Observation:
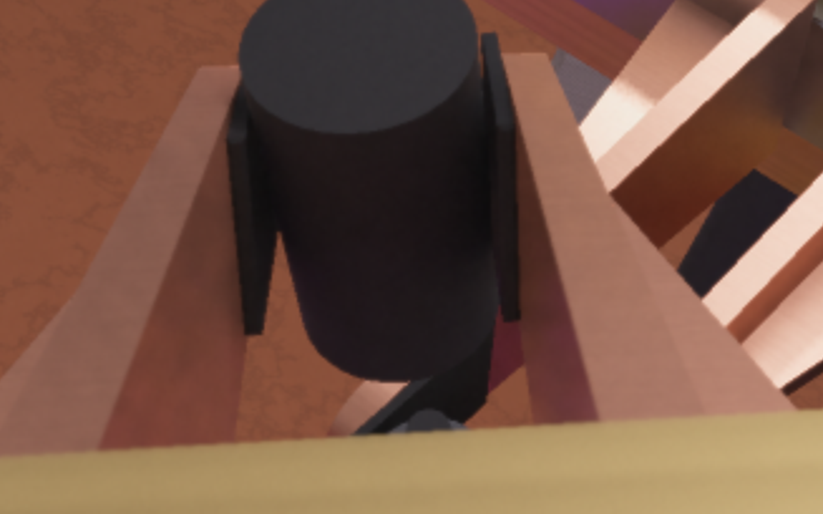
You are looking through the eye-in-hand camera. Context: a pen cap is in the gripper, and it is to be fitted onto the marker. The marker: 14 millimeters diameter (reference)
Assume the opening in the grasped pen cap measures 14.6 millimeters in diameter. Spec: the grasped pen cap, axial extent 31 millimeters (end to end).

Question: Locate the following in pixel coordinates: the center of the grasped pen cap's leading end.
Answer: x=400, y=300
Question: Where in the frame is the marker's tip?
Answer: x=428, y=428
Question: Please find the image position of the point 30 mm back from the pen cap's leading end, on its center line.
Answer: x=359, y=51
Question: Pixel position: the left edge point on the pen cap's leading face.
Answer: x=301, y=310
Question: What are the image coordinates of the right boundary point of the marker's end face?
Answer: x=450, y=427
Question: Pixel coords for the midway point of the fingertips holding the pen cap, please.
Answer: x=379, y=124
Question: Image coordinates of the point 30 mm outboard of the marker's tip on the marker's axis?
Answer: x=419, y=238
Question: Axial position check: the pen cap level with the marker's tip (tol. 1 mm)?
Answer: No
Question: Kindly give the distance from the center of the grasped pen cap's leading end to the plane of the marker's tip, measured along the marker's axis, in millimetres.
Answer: 21.4 mm
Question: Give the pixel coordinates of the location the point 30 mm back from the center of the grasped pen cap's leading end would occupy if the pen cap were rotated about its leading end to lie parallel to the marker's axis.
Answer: x=384, y=56
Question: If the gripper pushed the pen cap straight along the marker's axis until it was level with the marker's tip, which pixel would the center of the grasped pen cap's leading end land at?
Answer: x=409, y=429
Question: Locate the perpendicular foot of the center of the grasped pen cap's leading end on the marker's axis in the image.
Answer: x=422, y=300
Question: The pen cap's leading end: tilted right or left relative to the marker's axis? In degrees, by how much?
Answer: Right, 3°
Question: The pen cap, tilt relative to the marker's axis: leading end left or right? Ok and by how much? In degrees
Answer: Right, 3°
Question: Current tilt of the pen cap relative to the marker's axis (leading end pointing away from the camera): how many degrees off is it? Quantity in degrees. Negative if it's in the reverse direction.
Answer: -1
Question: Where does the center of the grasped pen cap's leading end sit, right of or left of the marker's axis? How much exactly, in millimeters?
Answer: Left, 1.8 mm
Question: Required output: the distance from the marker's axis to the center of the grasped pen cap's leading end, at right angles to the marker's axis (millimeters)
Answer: 1.8 mm
